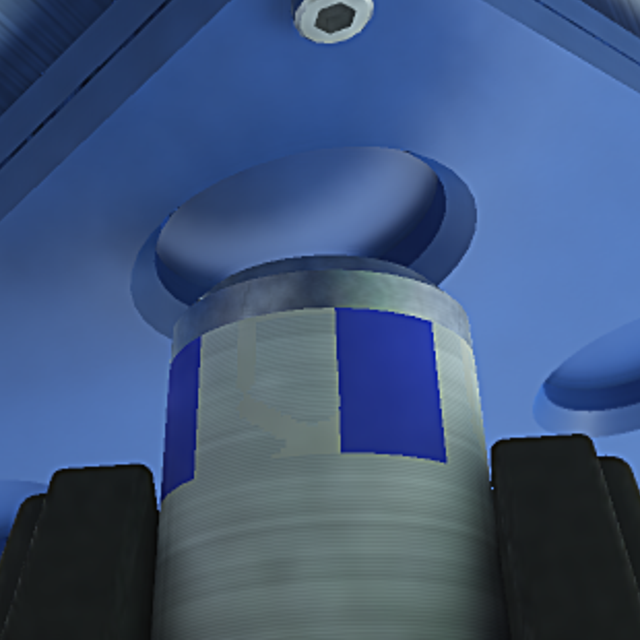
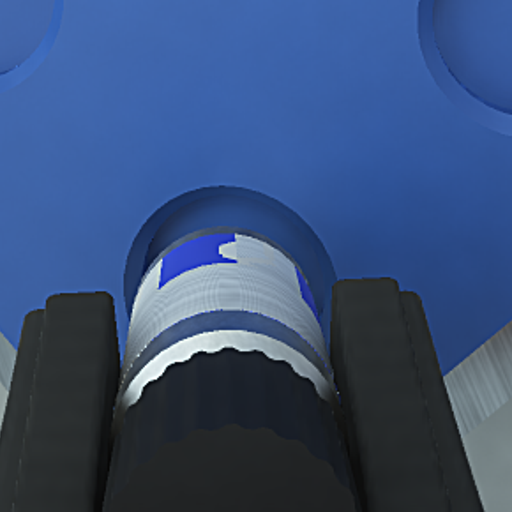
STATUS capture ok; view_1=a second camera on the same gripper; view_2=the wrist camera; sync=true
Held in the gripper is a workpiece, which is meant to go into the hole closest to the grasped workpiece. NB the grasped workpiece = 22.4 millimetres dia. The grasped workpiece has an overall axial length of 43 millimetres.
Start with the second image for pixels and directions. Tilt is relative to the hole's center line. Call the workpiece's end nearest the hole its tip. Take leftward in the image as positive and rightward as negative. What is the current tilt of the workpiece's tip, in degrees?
9°

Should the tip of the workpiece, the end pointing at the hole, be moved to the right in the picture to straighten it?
Yes

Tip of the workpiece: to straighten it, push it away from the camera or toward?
Toward

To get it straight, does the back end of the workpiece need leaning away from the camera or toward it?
Away from the camera
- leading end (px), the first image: (320, 309)
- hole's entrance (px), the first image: (309, 259)
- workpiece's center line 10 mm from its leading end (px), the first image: (325, 453)
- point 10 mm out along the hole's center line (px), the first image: (336, 383)
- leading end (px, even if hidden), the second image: (223, 313)
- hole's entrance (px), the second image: (229, 294)
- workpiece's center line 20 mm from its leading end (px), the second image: (227, 403)
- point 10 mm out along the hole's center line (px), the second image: (215, 339)
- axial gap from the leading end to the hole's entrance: 4 mm
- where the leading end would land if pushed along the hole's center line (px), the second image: (229, 294)
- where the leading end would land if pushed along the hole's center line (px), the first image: (309, 259)
